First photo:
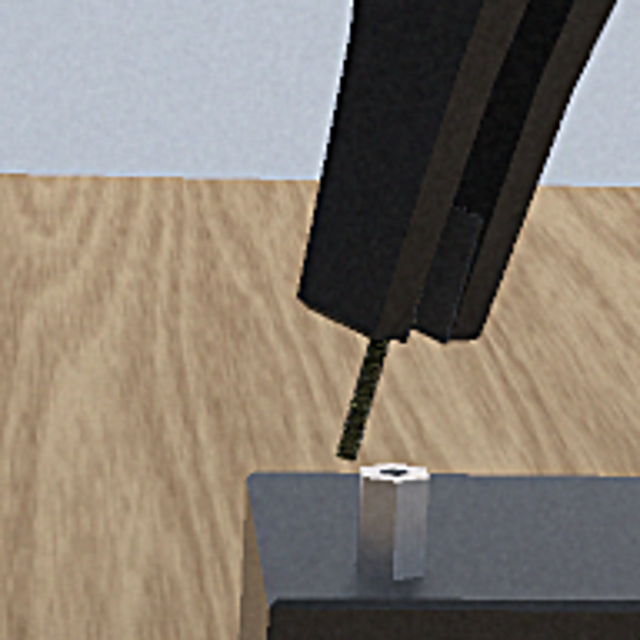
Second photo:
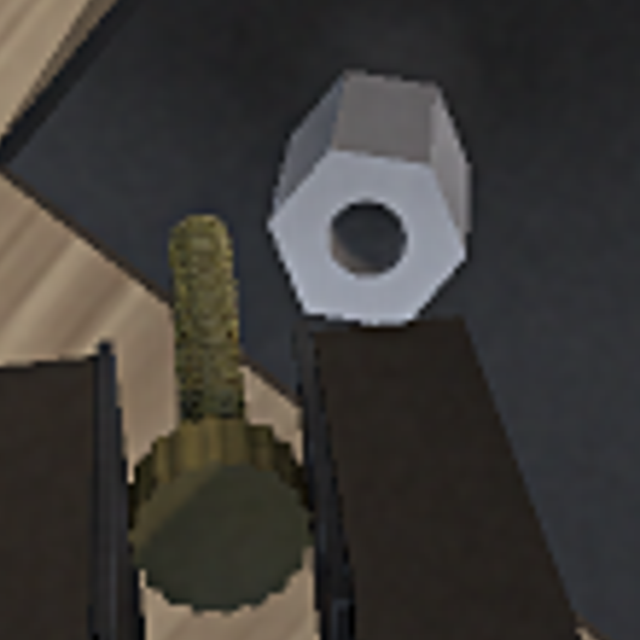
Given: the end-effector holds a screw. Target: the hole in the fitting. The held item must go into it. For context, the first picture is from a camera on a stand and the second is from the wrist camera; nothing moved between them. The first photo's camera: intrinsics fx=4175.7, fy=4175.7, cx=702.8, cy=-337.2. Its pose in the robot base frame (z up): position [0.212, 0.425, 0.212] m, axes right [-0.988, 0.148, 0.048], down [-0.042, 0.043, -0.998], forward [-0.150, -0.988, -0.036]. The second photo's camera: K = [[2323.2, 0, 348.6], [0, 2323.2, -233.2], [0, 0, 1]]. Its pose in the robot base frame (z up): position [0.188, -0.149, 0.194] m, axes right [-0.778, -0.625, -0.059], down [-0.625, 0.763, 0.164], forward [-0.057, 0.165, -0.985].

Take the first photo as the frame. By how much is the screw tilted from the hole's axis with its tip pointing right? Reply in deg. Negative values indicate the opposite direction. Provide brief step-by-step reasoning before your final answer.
Tip at [345, 457]
10 mm back along its center line: [367, 383]
If it were straight, that would be at [349, 380]
The difference has a component of 17.9 px right
At about 7.79 px/mm, that's 17.9 / 7.79 = 2.3 mm
Its rear end leans asin(2.3 / 10) = 13° that way, so its tip points left
Answer: -13
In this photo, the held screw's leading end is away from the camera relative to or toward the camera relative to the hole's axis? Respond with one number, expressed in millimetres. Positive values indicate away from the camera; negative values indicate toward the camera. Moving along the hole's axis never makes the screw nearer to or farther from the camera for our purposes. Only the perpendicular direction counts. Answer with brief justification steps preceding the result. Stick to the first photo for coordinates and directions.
The first photo: tip at [345, 457], hole at [394, 472]
The second photo: tip at [199, 240], hole at [367, 239]
Let g be the gap along the axis, d the offset away from the first photo's camera, and s the offset to the right in the first photo
s ≈ -6.3 mm
In the first photo it looks 1.7 mm out along the axis: 0.97 g + 0.23 d = 1.7
In the second photo it looks 1.2 mm out along the axis: 0.36 g - 0.76 d + 0.54 s = 1.2
Solving: g = 2.9 mm, d = -4.7 mm
Answer: -4.7
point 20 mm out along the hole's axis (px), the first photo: [401, 319]
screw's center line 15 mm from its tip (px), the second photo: [213, 425]
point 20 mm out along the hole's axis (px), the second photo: [341, 418]
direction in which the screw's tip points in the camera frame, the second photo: [-0.10, -0.33, 0.94]
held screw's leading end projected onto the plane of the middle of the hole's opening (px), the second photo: [206, 219]
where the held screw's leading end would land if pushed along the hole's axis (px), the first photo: [344, 479]
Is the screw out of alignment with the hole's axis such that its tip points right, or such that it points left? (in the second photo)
left
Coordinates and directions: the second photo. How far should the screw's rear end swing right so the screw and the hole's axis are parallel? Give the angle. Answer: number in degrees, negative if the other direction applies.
-11
